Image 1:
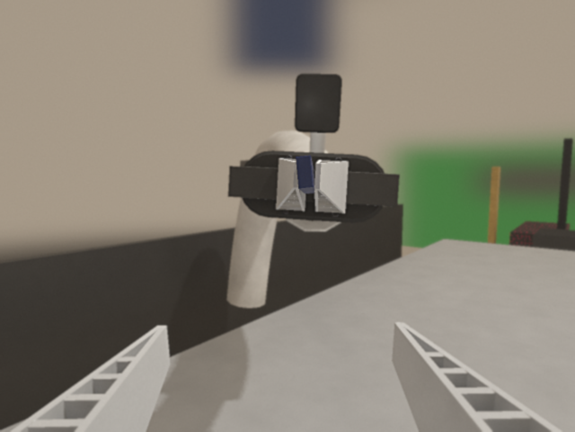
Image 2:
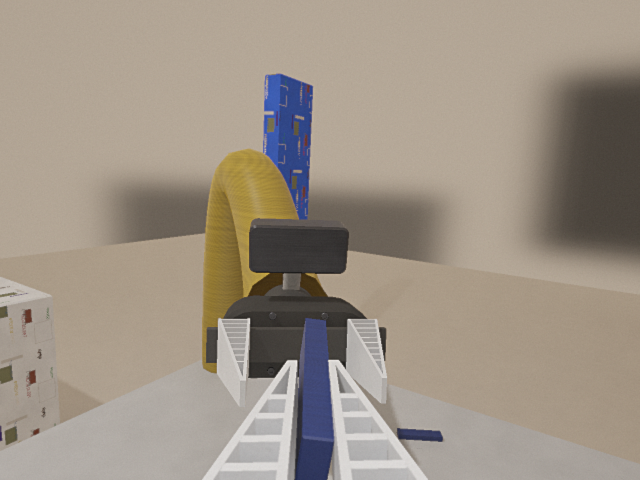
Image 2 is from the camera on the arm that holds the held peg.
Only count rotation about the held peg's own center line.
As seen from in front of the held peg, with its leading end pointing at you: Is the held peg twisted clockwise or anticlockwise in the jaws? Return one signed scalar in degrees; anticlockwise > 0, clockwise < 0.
+9
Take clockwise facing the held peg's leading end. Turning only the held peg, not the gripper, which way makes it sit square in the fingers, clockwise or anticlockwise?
clockwise
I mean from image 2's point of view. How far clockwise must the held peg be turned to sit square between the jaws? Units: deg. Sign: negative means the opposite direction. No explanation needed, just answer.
-9
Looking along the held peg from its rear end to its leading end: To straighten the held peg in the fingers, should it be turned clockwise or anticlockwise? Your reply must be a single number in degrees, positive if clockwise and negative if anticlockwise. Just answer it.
-9
